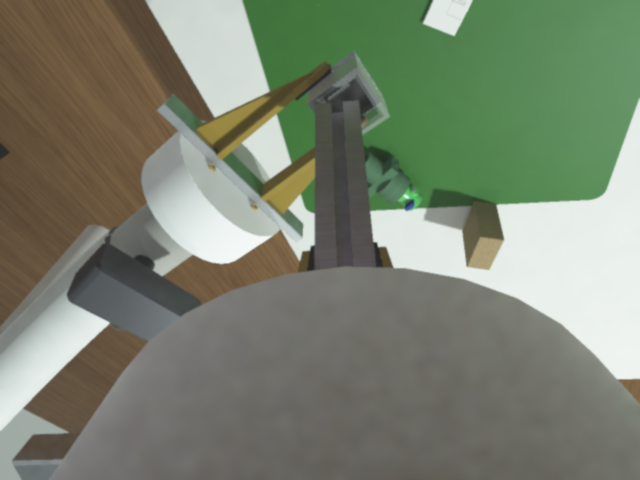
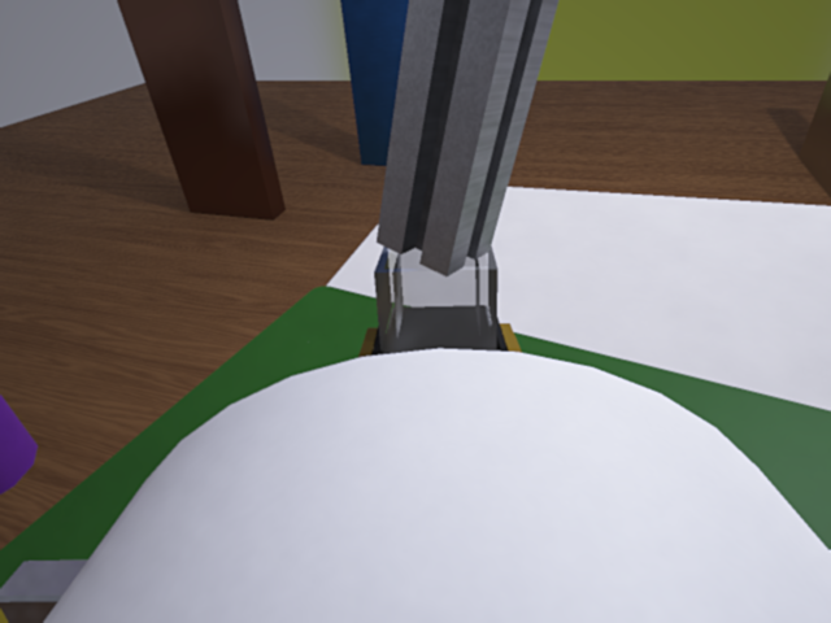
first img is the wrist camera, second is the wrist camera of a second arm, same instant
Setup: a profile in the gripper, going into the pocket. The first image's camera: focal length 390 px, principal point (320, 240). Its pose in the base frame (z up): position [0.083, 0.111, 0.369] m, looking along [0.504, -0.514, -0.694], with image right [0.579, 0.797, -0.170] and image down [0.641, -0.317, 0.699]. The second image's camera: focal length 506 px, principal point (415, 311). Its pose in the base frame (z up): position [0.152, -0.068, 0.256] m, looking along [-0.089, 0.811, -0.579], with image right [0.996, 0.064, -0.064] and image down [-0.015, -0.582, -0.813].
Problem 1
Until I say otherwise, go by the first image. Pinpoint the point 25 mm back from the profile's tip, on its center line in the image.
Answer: (339, 155)
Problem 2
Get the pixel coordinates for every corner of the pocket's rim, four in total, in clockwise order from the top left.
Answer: (318, 105), (355, 78), (379, 115), (343, 139)
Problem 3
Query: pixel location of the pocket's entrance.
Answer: (349, 110)
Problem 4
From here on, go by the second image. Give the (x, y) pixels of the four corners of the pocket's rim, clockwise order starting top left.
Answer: (399, 241), (475, 238), (480, 264), (391, 266)
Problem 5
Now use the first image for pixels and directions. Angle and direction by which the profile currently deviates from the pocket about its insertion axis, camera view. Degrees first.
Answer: 32° clockwise
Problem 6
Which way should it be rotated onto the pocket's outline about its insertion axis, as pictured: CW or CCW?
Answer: CCW
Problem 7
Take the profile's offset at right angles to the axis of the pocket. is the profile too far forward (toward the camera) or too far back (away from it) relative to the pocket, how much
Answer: too far back, 2.8 mm
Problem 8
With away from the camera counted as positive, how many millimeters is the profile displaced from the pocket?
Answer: 2.8 mm
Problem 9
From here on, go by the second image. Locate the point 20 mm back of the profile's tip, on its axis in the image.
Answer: (451, 165)
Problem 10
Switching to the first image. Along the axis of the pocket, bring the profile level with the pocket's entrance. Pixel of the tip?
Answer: (337, 117)
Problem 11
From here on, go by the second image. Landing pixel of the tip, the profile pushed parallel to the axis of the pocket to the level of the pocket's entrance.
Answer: (434, 259)
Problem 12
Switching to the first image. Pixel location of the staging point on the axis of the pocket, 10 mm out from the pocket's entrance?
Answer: (350, 118)
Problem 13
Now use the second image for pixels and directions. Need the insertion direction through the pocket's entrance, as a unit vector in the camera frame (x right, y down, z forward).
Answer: [0.05, 0.91, 0.41]
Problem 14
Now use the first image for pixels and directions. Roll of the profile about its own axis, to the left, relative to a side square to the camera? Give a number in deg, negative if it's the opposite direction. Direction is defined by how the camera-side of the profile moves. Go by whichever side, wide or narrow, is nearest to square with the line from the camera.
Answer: 0
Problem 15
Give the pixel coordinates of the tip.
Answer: (337, 120)
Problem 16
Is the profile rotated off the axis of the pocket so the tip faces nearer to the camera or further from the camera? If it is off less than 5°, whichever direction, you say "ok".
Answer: Nearer
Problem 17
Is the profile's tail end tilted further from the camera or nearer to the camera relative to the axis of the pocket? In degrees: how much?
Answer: 15° further
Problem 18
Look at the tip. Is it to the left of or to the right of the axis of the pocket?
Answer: Left
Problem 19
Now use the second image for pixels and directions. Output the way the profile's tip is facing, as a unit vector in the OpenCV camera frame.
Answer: [-0.16, 0.82, 0.54]
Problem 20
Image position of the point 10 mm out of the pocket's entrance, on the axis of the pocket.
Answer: (435, 212)
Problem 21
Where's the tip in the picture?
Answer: (434, 247)
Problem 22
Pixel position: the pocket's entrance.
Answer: (436, 251)
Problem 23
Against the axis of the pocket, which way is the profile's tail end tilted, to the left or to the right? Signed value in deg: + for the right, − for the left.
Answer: 13
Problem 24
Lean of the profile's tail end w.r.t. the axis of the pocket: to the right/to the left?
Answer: Right
